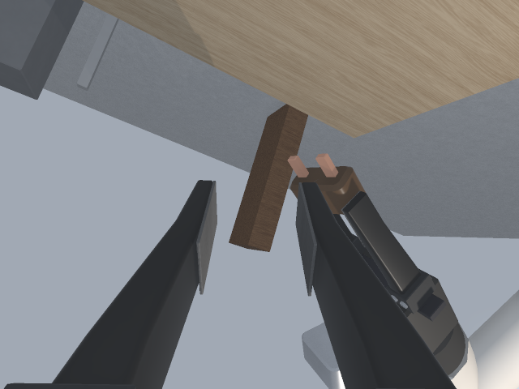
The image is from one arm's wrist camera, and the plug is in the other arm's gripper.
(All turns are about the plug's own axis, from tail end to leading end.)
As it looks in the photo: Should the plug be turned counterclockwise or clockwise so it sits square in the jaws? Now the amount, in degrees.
Clockwise, 19°
